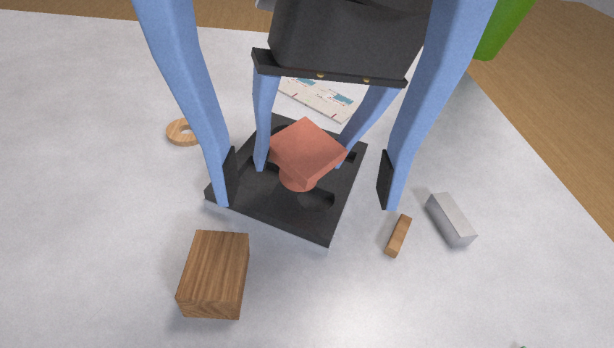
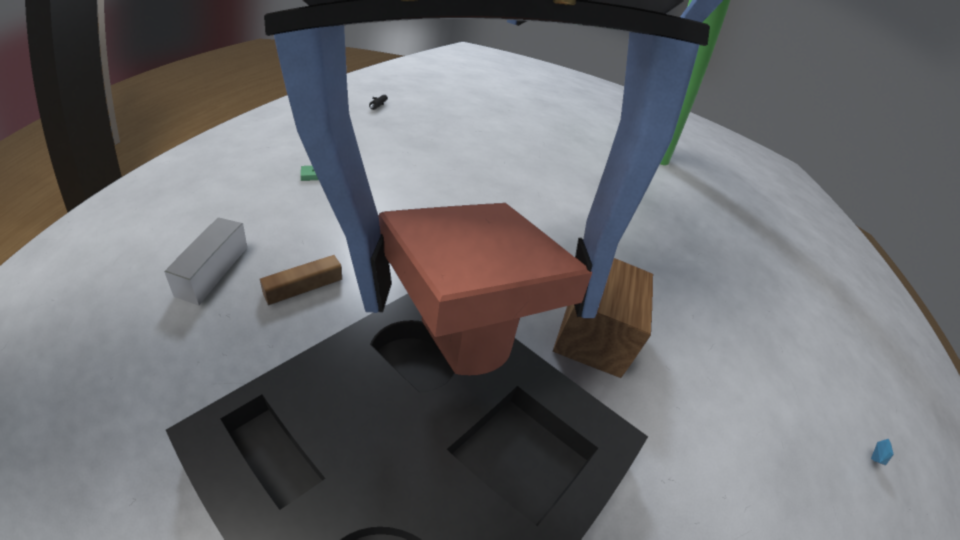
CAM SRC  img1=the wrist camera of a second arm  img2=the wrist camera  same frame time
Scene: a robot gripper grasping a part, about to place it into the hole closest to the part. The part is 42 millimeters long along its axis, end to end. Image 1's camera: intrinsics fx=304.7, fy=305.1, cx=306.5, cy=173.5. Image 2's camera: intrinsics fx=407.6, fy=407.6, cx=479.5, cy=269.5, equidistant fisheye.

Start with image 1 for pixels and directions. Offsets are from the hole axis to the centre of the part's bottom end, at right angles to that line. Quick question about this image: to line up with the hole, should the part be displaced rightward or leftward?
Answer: It should be displaced rightward.

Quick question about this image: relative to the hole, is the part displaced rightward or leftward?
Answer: It's displaced leftward.

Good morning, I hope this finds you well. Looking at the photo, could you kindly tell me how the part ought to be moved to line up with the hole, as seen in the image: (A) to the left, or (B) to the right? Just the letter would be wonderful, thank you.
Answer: B

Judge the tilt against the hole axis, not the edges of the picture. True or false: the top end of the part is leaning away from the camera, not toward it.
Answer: False

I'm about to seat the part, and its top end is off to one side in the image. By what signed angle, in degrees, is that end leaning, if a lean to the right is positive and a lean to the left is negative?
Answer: 4.9°

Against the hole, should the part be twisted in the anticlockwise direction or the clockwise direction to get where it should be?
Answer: anticlockwise
